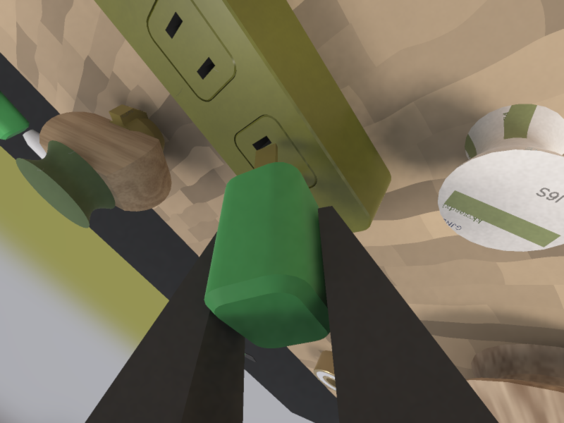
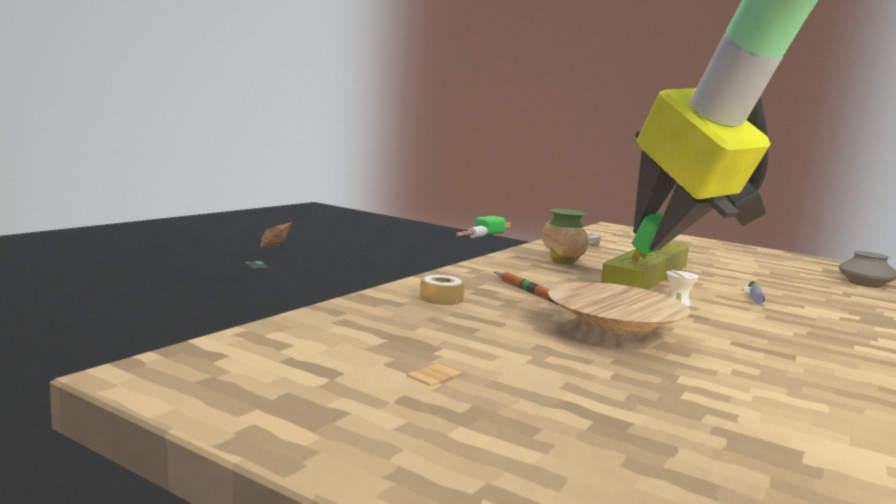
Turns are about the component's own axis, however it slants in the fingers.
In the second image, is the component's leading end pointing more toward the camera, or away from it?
away

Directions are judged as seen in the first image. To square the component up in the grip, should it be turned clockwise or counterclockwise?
clockwise

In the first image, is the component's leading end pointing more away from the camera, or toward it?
away

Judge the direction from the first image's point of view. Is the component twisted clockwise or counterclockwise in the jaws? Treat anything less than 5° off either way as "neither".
counterclockwise

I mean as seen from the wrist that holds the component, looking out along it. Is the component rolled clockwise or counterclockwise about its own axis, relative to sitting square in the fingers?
counterclockwise
